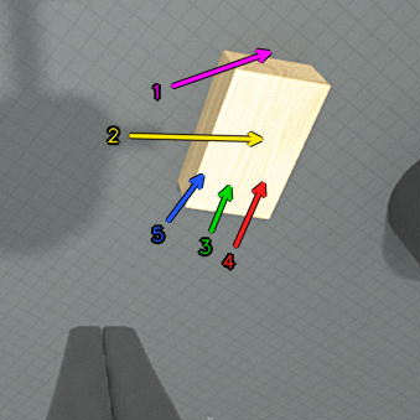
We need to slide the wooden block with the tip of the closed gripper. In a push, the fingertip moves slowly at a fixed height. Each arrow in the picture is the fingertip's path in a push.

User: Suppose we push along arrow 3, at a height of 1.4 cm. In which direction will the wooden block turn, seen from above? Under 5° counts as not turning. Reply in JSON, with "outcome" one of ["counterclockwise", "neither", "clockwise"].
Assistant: {"outcome": "neither"}
